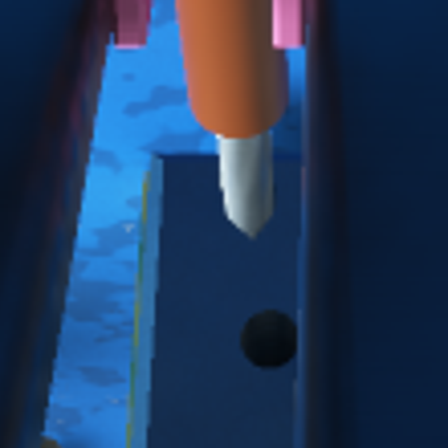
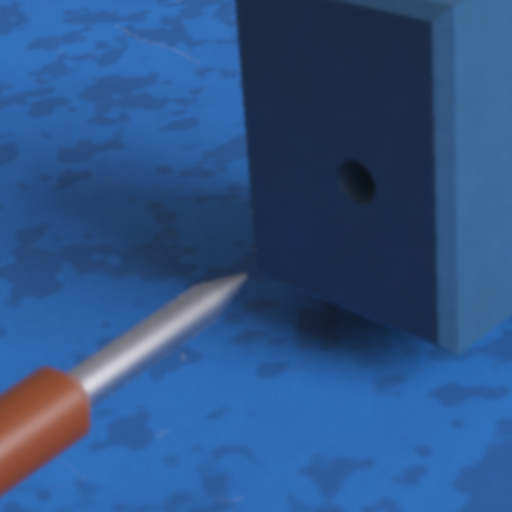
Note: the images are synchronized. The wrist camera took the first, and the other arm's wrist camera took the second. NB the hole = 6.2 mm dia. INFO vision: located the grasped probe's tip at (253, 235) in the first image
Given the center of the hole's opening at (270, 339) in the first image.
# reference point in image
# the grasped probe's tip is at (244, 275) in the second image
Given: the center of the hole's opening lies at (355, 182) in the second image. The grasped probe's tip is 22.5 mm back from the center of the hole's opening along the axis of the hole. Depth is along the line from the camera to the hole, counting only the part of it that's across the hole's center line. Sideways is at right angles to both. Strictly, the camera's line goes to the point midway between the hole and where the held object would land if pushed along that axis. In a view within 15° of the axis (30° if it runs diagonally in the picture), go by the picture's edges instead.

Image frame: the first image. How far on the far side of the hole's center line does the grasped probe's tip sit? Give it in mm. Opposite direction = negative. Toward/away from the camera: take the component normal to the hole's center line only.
2.5

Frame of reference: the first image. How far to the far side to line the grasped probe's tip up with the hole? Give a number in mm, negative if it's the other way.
-2.5

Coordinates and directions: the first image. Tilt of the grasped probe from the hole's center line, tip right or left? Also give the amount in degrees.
right, 1°

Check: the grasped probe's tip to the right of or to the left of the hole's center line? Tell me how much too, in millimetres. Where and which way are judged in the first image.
left, 1.0 mm

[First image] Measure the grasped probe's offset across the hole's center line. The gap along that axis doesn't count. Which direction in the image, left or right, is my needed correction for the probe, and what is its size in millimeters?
Right, 1.0 mm

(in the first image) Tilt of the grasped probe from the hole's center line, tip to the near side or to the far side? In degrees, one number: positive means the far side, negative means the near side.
-2

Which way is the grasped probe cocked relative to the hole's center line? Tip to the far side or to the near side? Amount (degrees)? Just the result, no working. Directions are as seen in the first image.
near side, 2°
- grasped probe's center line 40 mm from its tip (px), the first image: (233, 31)
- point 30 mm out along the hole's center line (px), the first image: (263, 229)
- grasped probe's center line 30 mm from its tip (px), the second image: (58, 404)
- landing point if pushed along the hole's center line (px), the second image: (364, 201)
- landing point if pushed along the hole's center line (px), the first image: (258, 316)

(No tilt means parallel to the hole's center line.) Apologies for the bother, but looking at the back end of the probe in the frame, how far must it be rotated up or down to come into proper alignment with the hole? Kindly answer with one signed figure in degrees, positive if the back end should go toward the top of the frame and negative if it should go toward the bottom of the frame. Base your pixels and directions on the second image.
+2°

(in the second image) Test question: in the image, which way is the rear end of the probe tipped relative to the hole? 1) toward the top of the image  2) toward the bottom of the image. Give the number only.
2

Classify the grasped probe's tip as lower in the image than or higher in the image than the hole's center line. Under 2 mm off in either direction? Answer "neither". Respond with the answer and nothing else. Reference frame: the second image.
lower

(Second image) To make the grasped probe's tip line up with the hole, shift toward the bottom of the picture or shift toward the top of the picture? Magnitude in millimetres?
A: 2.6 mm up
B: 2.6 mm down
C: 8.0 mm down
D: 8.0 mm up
A
